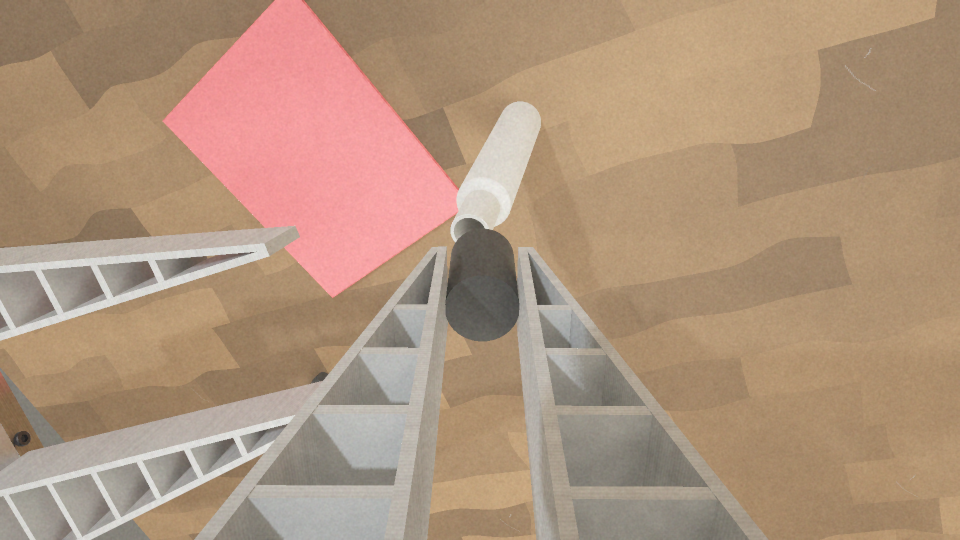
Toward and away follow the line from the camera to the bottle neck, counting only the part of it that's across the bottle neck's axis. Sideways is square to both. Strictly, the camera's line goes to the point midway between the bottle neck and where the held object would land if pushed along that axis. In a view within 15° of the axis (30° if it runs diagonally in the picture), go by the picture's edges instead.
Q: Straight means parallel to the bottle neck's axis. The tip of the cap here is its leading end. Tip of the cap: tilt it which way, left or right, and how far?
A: 8° to the right

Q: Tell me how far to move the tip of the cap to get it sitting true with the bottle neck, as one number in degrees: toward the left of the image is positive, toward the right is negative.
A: -8°

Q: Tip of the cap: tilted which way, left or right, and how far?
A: 8° to the left

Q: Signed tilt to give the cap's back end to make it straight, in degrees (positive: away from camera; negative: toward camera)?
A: +10°

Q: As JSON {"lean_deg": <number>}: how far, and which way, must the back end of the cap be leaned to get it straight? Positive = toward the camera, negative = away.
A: {"lean_deg": -10}

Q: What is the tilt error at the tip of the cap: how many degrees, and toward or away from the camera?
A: 10° away from the camera

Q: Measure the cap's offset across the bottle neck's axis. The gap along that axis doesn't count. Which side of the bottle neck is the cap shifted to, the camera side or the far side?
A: The camera side, 4.7 mm.

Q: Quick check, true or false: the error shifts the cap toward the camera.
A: True

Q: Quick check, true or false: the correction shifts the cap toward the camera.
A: False

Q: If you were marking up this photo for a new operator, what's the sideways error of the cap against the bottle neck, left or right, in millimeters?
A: Right, 5.5 mm

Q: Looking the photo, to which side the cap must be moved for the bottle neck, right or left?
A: Left

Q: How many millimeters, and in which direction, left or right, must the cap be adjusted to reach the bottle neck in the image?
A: 5.5 mm, left
